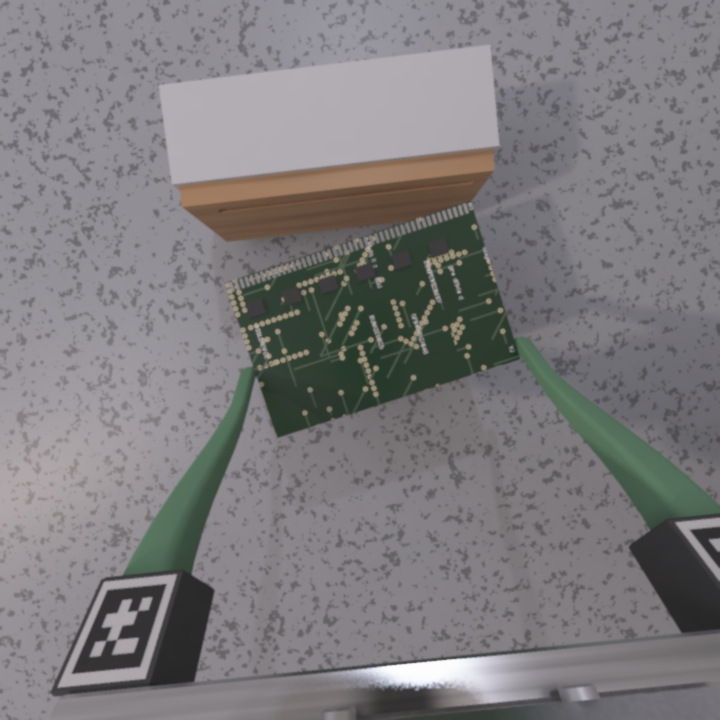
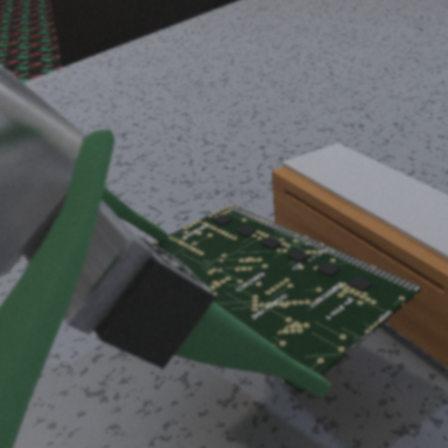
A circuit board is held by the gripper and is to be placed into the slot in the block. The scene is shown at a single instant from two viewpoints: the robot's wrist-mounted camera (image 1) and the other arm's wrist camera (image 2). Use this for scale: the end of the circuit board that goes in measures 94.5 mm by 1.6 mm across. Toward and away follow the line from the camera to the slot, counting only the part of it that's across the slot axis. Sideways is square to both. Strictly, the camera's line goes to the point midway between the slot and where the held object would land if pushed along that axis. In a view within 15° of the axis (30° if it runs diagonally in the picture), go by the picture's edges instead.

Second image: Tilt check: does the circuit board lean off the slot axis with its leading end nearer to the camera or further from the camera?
further

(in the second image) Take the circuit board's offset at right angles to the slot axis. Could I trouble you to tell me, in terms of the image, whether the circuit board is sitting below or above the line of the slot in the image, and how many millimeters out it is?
Above, 3.0 mm

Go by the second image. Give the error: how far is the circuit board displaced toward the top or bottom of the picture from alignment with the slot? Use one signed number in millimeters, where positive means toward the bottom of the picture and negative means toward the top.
-3.0 mm

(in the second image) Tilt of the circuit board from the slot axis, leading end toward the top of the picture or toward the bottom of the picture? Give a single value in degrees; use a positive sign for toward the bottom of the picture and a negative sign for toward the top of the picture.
-7

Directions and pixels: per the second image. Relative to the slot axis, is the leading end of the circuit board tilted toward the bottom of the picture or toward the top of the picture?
up
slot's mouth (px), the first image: (345, 197)
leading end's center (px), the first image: (346, 242)
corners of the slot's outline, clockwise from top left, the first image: (224, 209), (467, 181), (465, 184), (226, 212)
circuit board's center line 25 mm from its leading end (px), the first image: (368, 307)
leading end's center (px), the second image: (315, 242)
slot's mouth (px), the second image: (353, 234)
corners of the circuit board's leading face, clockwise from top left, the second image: (235, 205), (415, 284), (415, 288), (236, 208)
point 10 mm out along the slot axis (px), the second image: (333, 242)
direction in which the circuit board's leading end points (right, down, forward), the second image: [0.65, -0.27, 0.71]
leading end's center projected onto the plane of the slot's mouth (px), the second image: (351, 226)
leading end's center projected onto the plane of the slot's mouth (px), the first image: (341, 193)

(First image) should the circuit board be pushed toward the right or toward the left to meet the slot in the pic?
toward the right

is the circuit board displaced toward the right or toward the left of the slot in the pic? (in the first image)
toward the left

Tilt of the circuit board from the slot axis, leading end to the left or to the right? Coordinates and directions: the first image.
left
